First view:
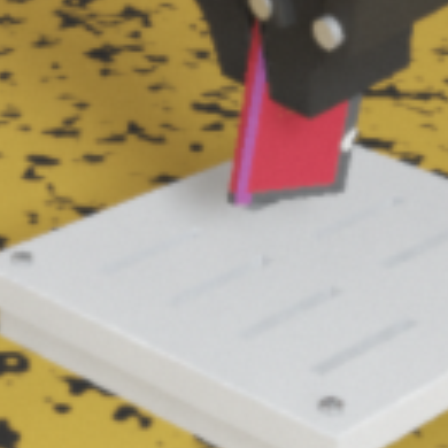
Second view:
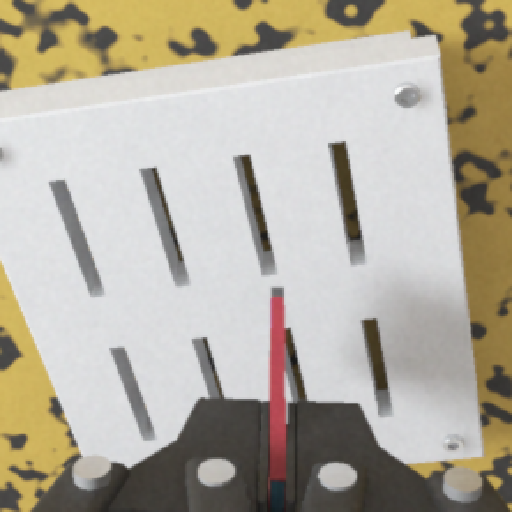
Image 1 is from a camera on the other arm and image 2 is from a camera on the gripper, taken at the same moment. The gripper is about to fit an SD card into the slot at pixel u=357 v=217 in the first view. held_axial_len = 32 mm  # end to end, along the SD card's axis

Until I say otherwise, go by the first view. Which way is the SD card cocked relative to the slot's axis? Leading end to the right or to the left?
left
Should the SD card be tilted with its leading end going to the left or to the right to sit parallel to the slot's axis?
right
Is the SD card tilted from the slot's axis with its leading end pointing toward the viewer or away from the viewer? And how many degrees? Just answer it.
6 deg toward
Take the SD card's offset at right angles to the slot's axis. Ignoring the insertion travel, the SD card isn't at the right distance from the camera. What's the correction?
Move it farther from the camera.
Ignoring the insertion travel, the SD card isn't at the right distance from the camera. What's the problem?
It's too close to the camera.
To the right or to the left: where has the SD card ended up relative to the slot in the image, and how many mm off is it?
To the left, 12 mm
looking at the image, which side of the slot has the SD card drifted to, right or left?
left
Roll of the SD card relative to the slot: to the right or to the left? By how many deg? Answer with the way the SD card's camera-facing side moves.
11 deg left
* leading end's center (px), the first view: [286, 197]
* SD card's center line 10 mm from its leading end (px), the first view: [296, 140]
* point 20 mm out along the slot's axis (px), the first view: [369, 109]
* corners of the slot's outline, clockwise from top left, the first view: [307, 234], [393, 195], [406, 200], [320, 239]
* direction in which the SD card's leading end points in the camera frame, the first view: [-0.13, 0.90, 0.42]
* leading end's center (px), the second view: [276, 335]
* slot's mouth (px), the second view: [295, 378]
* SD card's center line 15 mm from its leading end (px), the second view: [276, 417]
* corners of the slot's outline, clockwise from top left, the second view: [275, 329], [290, 327], [313, 424], [298, 425]
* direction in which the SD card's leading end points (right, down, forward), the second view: [0.01, -0.62, 0.79]
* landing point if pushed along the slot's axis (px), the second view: [277, 294]
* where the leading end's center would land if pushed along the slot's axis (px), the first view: [282, 249]
